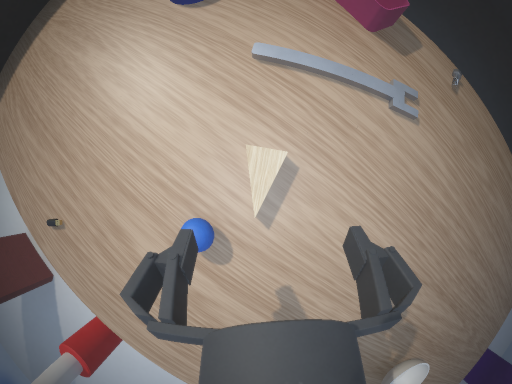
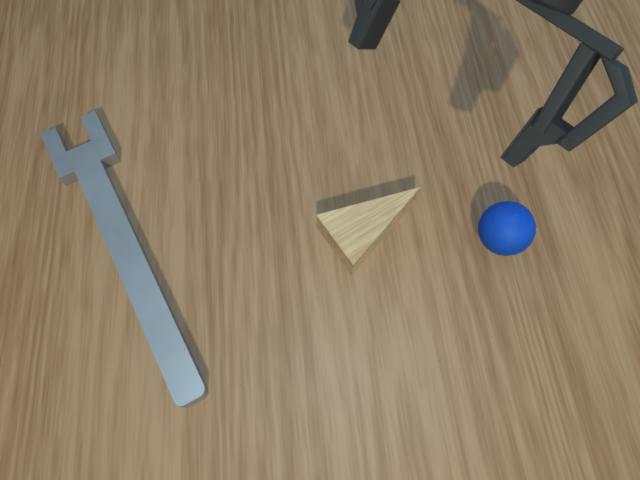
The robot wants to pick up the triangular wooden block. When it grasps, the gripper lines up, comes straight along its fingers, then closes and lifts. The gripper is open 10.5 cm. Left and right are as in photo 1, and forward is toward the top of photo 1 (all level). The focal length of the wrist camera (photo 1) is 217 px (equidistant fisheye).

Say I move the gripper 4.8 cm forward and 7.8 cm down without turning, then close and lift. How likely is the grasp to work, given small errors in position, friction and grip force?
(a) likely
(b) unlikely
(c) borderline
c
